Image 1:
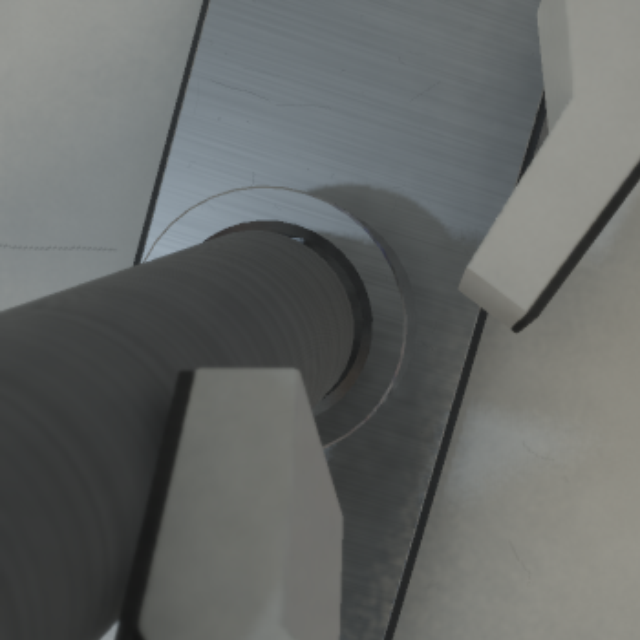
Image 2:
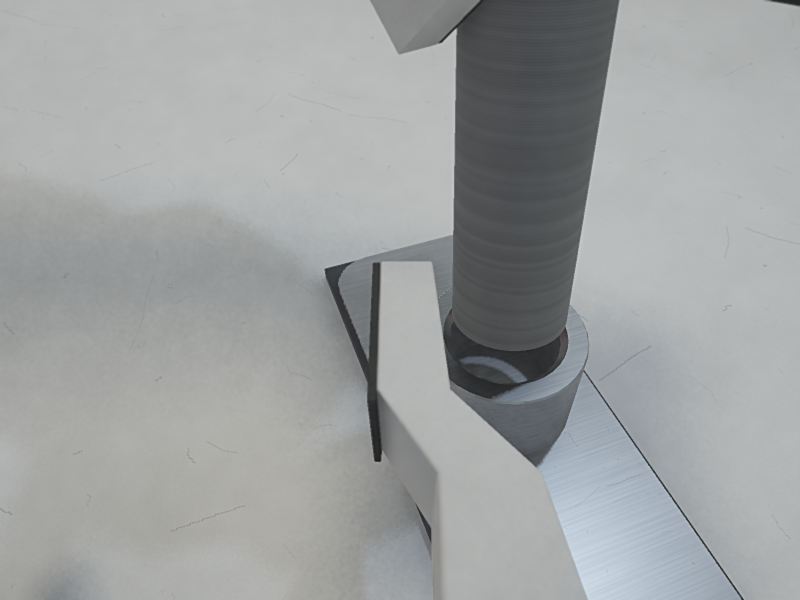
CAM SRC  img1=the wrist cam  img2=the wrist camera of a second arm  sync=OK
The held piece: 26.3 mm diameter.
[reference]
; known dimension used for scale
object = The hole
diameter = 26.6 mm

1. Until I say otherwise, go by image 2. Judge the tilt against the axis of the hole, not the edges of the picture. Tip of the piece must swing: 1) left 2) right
1
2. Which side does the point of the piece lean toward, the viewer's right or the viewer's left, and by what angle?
The viewer's right, 3°
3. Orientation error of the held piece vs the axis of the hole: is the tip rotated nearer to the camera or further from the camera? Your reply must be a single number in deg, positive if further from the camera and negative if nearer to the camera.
-8
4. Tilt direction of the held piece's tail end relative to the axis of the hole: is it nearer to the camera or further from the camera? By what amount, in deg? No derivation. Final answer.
Further, 8°
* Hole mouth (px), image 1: (269, 323)
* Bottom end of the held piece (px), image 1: (259, 325)
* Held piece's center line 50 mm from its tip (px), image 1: (135, 406)
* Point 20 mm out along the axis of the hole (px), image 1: (242, 327)
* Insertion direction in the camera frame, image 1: [-0.08, -0.12, 0.99]
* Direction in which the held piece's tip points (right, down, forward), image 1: [0.00, -0.25, 0.97]
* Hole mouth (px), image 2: (505, 333)
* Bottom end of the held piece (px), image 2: (508, 312)
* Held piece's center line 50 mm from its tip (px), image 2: (527, 100)
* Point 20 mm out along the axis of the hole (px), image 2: (515, 274)
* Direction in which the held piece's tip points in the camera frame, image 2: [0.03, 0.79, 0.62]
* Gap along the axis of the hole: 7.7 mm
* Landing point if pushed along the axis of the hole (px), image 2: (505, 333)
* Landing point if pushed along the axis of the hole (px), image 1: (269, 323)
